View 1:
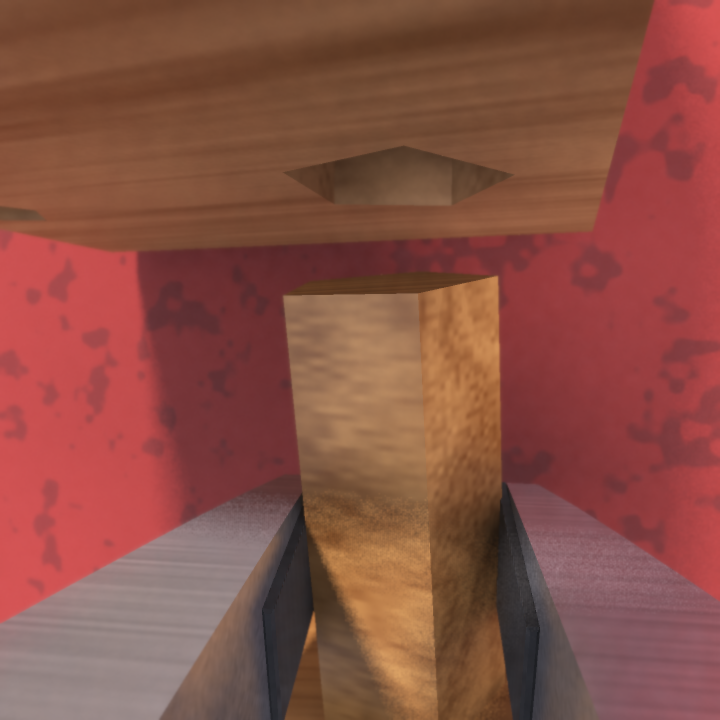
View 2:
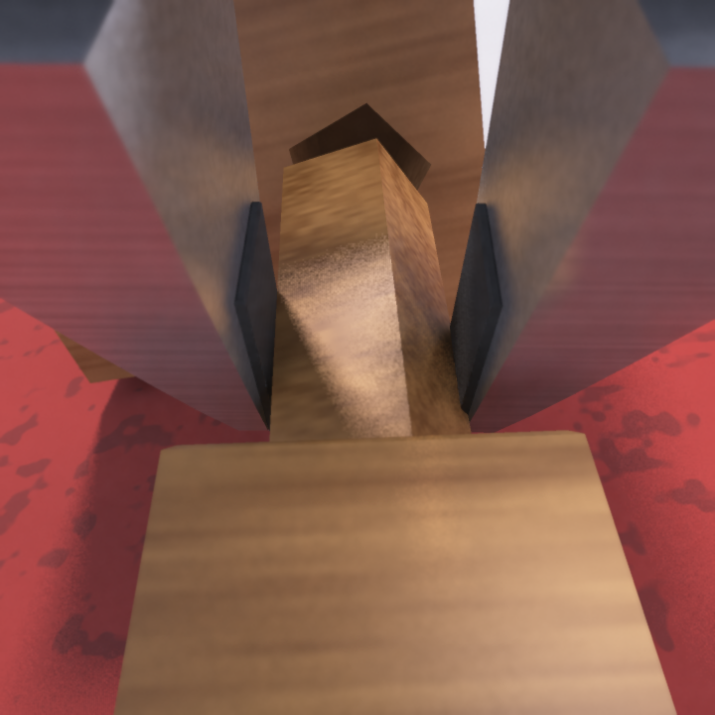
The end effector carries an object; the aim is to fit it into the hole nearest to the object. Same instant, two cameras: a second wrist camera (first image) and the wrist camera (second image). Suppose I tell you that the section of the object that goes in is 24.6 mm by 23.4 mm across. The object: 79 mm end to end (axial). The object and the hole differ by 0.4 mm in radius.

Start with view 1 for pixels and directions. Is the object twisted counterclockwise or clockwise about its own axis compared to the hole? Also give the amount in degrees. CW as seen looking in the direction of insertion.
clockwise, 12°
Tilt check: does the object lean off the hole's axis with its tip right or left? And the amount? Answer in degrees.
left, 4°
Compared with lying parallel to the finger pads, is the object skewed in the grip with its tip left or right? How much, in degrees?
left, 3°
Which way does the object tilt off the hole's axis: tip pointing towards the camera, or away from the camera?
towards
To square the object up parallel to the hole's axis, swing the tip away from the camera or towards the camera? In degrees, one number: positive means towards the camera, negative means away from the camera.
-12
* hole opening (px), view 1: (396, 183)
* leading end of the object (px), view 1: (385, 282)
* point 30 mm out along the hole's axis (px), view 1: (392, 438)
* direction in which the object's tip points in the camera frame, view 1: [-0.07, -0.97, -0.22]
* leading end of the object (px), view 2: (350, 205)
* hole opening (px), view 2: (358, 179)
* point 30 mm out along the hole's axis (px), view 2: (355, 265)
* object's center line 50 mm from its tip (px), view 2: (367, 477)
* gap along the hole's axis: 11.6 mm
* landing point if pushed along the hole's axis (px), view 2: (351, 177)
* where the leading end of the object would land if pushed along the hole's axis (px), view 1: (386, 182)
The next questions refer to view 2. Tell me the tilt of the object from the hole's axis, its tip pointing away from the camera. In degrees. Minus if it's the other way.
-12
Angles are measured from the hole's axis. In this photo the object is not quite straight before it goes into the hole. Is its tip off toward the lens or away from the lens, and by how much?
Toward the lens, 12°
